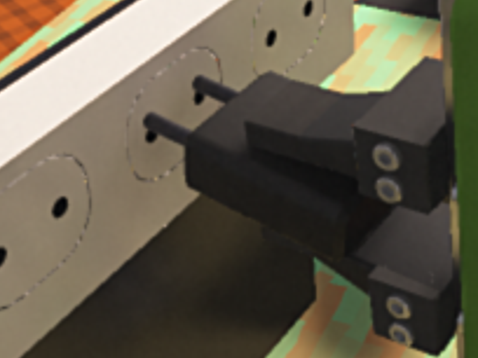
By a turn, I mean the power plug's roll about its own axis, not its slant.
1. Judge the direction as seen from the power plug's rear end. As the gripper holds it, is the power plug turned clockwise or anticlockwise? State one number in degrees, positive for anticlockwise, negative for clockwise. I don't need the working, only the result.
0

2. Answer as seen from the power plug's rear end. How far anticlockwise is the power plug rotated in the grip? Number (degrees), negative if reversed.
0
